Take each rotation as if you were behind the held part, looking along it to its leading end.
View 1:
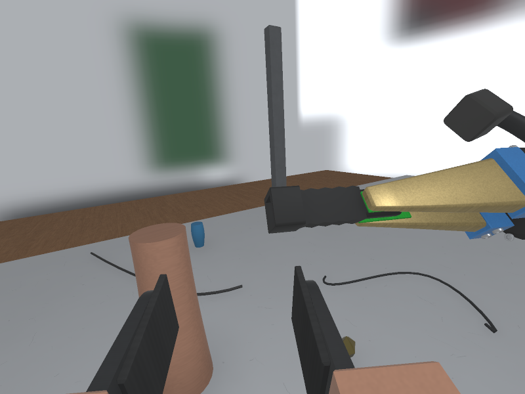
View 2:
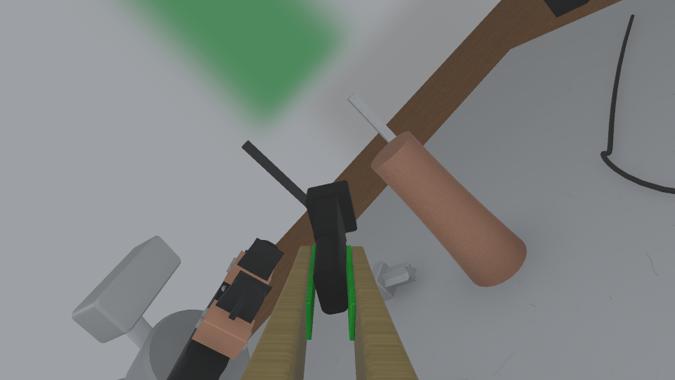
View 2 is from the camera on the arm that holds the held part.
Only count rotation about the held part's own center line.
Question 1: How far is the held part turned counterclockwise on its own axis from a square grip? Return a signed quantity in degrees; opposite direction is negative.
14
